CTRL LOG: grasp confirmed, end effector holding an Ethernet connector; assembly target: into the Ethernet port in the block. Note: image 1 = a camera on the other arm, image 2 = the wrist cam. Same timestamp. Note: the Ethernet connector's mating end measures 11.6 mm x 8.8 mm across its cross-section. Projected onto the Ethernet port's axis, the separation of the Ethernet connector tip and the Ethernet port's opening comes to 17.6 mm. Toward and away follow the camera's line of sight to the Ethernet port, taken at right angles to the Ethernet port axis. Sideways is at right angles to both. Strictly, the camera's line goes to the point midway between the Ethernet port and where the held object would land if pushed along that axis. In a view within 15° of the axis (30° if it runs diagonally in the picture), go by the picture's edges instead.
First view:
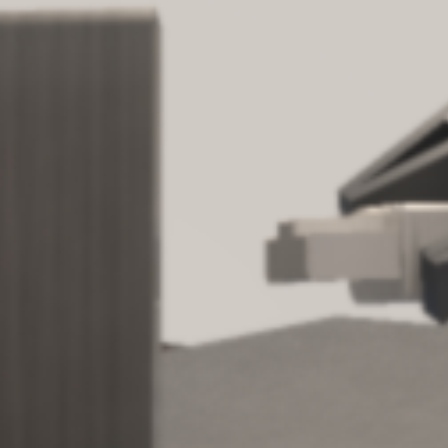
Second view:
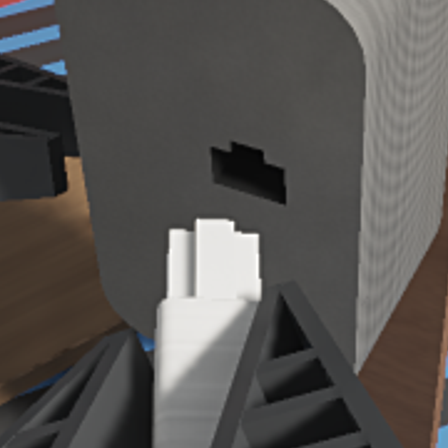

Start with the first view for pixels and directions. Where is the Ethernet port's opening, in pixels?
(159, 279)
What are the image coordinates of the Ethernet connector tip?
(286, 259)
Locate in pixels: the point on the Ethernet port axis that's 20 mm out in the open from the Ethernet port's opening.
(305, 278)
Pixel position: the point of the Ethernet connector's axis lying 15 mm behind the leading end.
(375, 256)
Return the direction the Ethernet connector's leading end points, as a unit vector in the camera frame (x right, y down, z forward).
[-0.92, 0.08, -0.38]
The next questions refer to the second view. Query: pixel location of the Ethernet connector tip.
(212, 248)
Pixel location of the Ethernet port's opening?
(248, 175)
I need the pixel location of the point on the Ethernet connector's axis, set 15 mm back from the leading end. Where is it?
(213, 332)
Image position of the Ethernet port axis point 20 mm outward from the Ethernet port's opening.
(182, 264)
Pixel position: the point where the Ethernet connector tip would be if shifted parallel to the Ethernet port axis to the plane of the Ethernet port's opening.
(269, 170)
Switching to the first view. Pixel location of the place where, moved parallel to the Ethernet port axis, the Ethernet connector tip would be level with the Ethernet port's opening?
(160, 260)
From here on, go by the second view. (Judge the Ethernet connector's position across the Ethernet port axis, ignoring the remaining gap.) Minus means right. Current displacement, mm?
-2.0 mm
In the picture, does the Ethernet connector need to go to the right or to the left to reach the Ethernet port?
It needs to go to the left.
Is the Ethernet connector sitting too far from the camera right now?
No
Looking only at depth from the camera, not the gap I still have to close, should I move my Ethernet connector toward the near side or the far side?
Toward the far side.
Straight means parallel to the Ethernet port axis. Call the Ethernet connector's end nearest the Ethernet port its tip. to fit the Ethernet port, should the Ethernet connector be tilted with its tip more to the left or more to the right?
right
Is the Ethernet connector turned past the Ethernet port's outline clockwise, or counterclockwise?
clockwise
